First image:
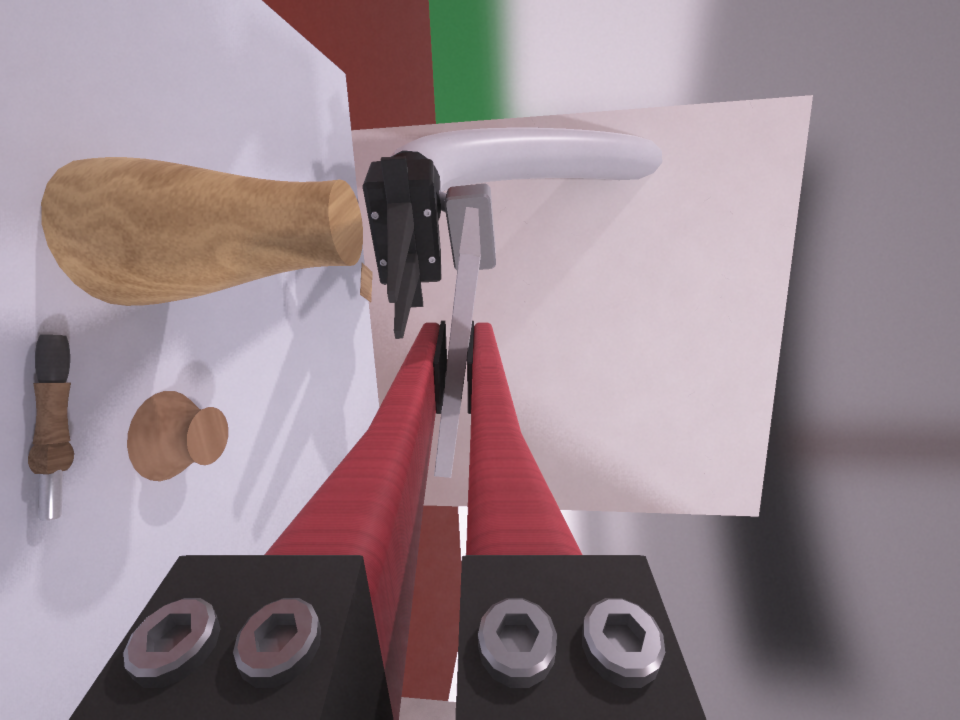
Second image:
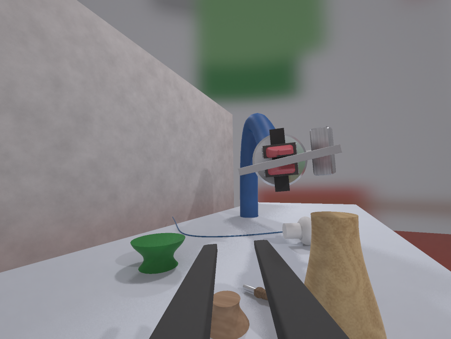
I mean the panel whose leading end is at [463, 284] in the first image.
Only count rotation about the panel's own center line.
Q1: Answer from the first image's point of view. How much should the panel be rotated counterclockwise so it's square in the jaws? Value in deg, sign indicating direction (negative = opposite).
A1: 7.6
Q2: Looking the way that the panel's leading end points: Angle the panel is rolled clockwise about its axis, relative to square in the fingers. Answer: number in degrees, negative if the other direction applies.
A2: 7.6
